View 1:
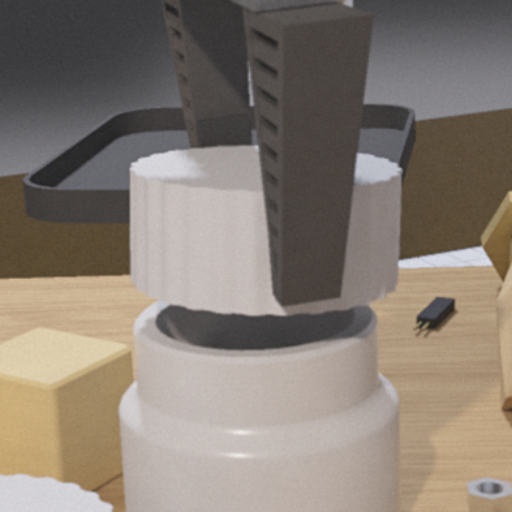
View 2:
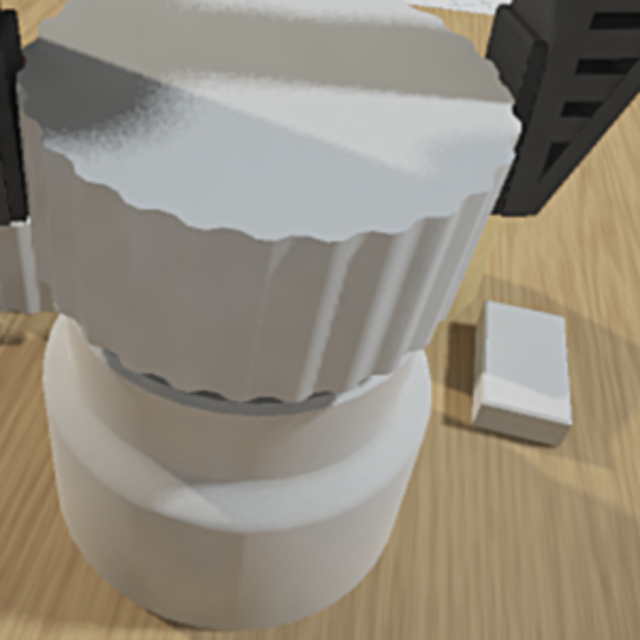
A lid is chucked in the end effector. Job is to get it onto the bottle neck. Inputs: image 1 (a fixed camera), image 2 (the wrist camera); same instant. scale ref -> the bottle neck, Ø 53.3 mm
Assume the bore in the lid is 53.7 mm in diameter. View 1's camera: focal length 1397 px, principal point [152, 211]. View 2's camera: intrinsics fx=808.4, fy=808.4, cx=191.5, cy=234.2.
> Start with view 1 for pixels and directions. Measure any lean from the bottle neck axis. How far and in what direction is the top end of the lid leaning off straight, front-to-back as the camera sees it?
3° away from the camera

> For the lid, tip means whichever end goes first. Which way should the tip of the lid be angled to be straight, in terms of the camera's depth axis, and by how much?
Away from the camera, 3°

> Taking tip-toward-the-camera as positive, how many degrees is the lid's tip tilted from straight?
3 degrees

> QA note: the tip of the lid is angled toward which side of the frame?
Left

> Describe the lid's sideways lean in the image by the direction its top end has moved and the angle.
Right, 3°

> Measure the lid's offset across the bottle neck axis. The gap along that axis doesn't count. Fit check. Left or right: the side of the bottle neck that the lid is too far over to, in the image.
Right

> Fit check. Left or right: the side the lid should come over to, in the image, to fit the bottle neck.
Left
